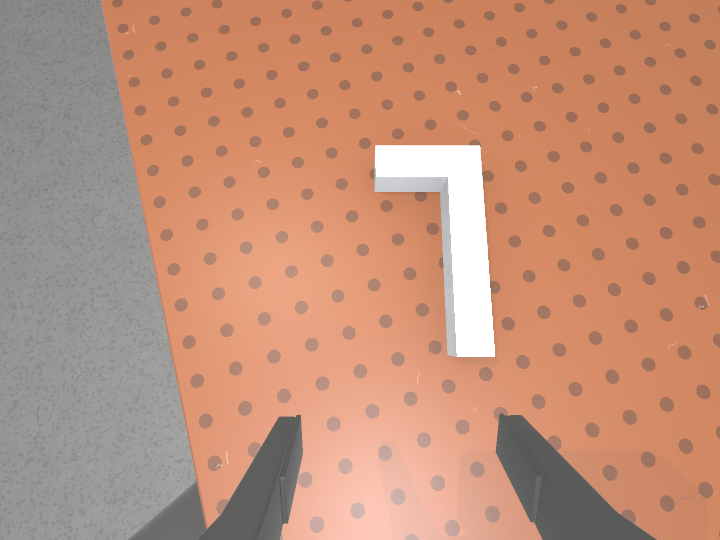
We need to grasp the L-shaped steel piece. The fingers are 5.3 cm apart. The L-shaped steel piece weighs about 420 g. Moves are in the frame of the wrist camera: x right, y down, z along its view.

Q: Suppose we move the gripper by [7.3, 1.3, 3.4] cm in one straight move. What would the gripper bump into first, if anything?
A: Nothing

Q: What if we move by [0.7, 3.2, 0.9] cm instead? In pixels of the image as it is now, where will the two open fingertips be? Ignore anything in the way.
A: [331, 528] and [509, 527]

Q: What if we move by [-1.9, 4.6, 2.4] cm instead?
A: [257, 534] and [412, 534]
